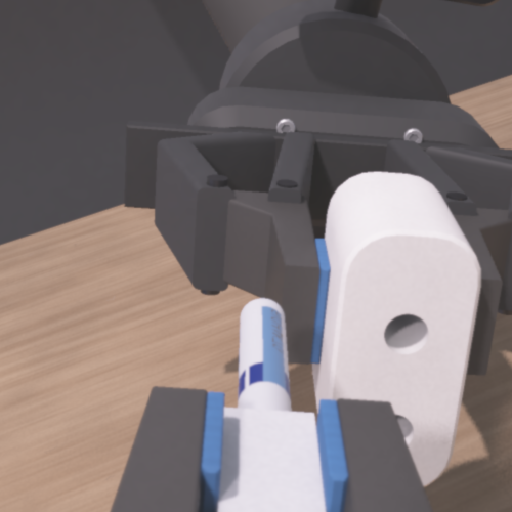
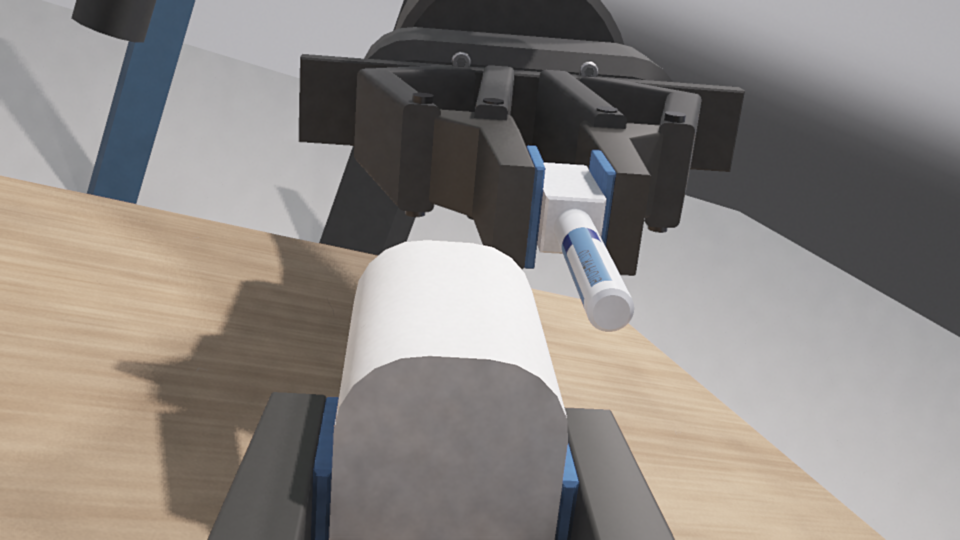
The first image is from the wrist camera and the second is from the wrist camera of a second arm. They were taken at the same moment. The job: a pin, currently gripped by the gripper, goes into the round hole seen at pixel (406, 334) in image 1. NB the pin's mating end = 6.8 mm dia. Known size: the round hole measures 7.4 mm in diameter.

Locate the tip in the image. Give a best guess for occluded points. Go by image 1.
[262, 316]
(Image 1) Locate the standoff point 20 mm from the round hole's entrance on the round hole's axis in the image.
[425, 392]
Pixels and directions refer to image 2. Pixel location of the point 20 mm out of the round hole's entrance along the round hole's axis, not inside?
[434, 308]
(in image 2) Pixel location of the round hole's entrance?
[436, 368]
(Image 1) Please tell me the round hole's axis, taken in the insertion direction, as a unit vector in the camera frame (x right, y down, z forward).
[-0.02, -0.36, 0.93]
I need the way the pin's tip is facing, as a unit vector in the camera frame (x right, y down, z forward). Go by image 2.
[0.06, 0.36, -0.93]
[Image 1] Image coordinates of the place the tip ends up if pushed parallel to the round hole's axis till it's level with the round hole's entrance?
[261, 293]
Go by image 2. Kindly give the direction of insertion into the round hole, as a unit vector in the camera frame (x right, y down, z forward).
[0.06, 0.36, -0.93]
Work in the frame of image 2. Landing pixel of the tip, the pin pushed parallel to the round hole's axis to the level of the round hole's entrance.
[624, 340]
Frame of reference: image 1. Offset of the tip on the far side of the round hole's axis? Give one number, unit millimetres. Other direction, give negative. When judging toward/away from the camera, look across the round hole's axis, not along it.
-12
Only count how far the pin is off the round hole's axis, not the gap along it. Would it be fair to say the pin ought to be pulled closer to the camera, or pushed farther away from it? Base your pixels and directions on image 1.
pushed
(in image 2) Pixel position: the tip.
[611, 312]
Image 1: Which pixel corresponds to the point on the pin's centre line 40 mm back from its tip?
[265, 458]
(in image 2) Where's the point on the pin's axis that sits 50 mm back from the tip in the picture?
[563, 205]
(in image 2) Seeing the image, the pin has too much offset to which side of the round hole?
The right
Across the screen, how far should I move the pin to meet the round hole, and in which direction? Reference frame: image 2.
25 mm to the left
